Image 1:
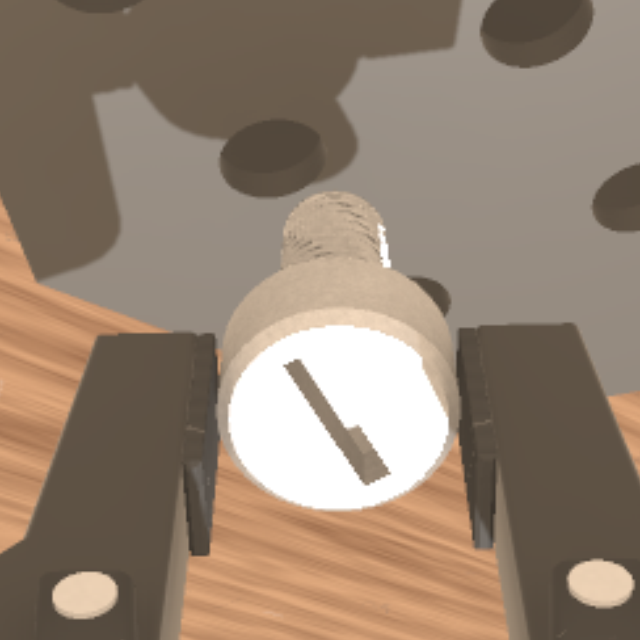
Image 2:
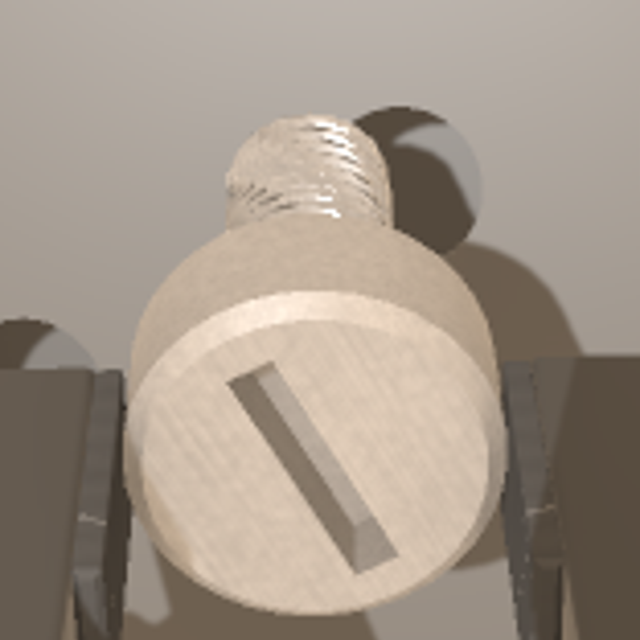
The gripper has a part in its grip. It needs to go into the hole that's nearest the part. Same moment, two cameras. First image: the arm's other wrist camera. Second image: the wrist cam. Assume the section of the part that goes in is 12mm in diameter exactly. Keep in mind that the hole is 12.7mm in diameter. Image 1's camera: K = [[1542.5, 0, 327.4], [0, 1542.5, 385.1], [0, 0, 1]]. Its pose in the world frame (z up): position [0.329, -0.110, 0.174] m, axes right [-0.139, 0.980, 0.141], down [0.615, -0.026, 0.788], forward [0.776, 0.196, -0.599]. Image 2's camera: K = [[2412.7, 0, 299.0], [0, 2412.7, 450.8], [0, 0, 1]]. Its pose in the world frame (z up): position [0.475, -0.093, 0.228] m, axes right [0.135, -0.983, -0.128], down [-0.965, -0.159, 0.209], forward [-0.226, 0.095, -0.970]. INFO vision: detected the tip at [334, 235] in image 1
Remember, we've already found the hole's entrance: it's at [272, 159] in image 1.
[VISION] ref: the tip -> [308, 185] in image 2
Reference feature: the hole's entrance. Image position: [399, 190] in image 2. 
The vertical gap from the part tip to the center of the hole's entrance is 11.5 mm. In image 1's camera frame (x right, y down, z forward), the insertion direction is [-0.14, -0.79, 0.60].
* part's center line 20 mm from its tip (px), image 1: [336, 324]
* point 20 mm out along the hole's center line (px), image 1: [294, 288]
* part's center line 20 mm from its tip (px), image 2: [311, 321]
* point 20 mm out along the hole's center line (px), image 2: [374, 220]
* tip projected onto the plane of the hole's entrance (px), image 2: [327, 169]
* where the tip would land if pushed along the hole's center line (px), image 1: [320, 164]
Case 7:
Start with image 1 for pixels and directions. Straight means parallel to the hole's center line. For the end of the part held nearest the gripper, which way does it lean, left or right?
left
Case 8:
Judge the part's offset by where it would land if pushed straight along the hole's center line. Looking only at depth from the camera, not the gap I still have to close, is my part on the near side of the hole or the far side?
It's on the far side.
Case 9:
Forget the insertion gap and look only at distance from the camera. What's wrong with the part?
Too far from the camera.
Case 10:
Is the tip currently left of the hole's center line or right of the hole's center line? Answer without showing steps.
right
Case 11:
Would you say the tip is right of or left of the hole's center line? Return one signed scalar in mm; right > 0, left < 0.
5.4
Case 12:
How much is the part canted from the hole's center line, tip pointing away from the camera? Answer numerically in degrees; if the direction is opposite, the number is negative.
21.1
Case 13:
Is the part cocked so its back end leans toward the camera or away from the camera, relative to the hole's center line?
toward
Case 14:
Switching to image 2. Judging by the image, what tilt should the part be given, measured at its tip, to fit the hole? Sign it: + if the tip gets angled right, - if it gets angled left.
7.3°
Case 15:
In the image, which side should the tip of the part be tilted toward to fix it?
Right
